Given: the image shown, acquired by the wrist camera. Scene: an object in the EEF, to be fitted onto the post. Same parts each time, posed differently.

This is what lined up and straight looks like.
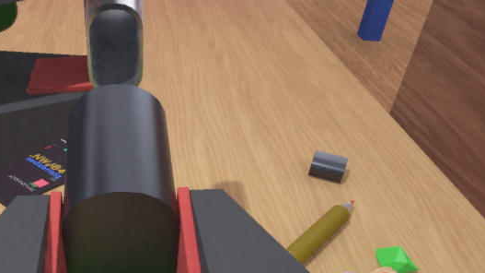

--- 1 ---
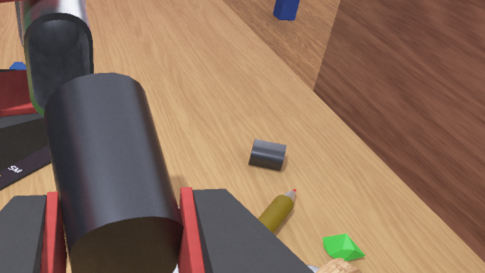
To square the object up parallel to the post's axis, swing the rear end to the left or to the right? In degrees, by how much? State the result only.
1.8° left
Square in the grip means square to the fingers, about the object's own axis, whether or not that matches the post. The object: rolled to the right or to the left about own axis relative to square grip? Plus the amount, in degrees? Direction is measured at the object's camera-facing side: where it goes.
2.2° right
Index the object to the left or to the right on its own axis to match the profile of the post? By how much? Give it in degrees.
1.8° right
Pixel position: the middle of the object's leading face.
(95, 127)
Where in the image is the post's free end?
(60, 70)

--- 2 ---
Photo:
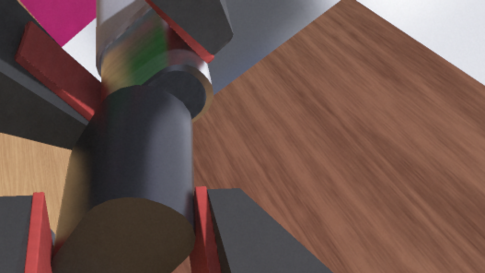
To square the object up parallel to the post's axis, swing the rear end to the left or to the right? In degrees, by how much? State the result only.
5.1° right
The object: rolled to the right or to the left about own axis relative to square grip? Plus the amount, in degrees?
29.9° right
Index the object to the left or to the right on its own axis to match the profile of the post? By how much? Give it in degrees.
19.6° right
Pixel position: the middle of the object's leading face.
(128, 145)
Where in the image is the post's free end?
(155, 113)

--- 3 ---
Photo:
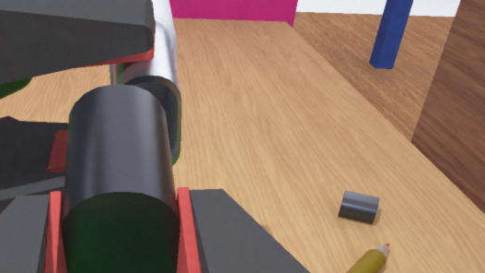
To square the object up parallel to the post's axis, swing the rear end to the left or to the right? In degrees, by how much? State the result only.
0.1° right
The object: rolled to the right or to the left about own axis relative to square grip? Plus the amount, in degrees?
0.0°
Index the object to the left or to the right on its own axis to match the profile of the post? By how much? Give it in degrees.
2.1° left
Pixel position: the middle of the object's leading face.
(118, 148)
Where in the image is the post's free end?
(148, 128)

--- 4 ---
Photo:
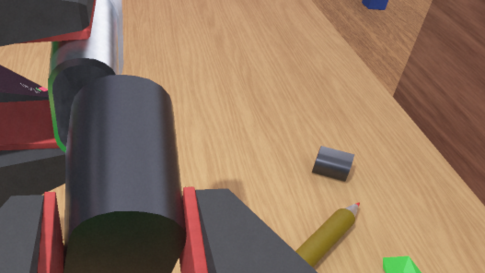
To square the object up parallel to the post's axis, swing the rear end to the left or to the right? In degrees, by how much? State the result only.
0.6° left
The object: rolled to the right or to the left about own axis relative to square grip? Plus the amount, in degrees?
10.3° right
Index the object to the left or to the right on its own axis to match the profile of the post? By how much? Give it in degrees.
10.3° left
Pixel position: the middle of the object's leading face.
(117, 132)
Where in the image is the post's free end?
(85, 112)
